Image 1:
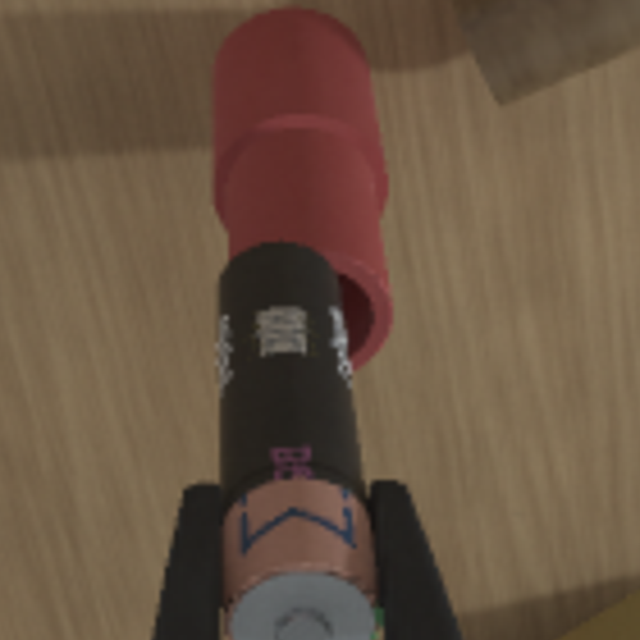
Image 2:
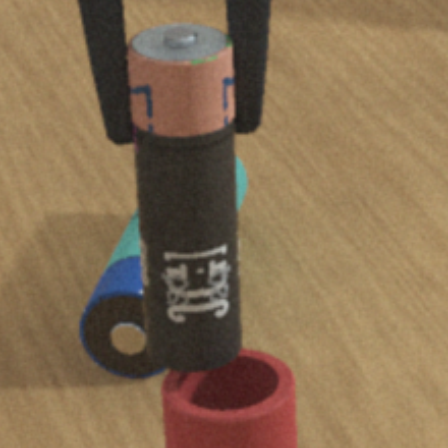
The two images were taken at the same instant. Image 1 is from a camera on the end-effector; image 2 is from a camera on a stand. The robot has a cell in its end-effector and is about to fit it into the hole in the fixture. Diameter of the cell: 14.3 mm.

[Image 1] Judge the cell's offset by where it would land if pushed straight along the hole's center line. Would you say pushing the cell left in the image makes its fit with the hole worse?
Yes

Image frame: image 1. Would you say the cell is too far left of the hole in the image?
Yes

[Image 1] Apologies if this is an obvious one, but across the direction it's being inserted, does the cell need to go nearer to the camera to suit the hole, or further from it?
further

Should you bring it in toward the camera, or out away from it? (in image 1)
Out away from it
